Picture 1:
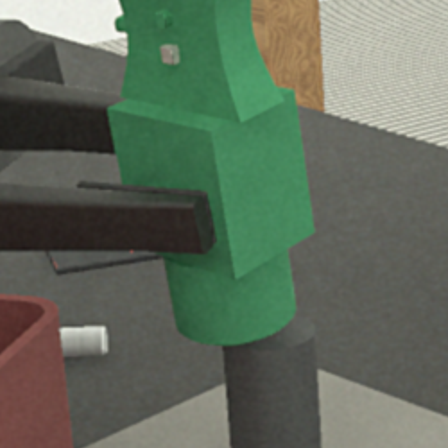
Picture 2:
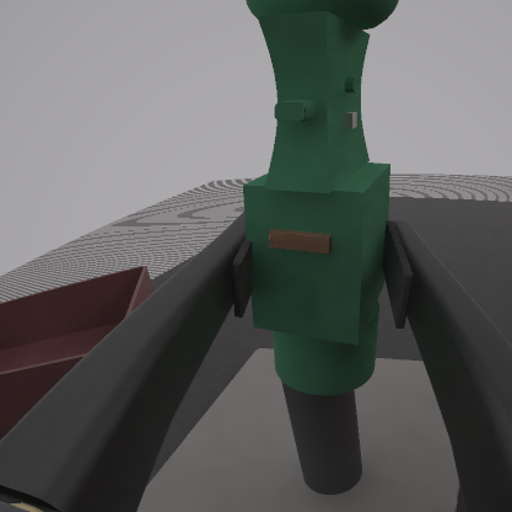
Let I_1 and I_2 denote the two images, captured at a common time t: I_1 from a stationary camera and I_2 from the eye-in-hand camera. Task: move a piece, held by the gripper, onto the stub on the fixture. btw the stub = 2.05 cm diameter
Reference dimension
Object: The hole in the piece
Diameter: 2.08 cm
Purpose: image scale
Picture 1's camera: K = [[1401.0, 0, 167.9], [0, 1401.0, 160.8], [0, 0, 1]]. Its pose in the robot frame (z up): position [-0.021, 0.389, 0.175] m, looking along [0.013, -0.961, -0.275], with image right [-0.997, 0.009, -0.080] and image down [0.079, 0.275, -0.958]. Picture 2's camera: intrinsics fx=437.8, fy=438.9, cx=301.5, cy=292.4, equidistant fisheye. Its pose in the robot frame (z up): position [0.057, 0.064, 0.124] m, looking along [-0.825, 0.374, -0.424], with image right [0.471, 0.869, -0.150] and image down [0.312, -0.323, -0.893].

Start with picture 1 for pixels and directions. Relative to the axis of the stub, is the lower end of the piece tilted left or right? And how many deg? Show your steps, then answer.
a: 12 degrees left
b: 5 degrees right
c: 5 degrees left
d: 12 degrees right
Lower end at (235, 315)
50 mm back along its center line: (199, 100)
If it were straight, that would be at (219, 91)
The difference has a component of 19.9 px left
At about 4.86 px/mm, that's 19.9 / 4.86 = 4.1 mm
Its rear end leans asin(4.1 / 50) = 5° that way, so its lower end points right
Answer: b

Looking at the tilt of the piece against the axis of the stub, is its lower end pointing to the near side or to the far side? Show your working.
If it were straight, the piece would be seen about 68° from end-on
It's seen about 62° from end-on
Its rear end leans 68 - 62 = 6° to the near side, so its lower end points to the far side
Answer: Far side

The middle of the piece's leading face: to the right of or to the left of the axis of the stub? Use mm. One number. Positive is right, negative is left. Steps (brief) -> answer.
Lower end at (235, 315), stub at (268, 331)
Gap along the axis ≈ 4.3 mm
Pushed straight on, it lands at (236, 333)
Its miss has a component of 31.5 px left
Scale that way ≈ 4.59 px/mm
Offset = 31.5 / 4.59 = 6.9 mm
Answer: -6.9
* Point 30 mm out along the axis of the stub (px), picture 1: (259, 200)
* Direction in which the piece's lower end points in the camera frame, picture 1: [0.16, 0.92, 0.37]
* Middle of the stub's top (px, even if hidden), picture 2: (315, 365)
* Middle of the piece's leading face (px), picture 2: (324, 364)
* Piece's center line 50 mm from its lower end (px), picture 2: (324, 174)
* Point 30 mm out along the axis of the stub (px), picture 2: (298, 267)
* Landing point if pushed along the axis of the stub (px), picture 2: (326, 376)

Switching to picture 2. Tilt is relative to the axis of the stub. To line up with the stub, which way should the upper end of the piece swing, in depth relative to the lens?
Away from the lens
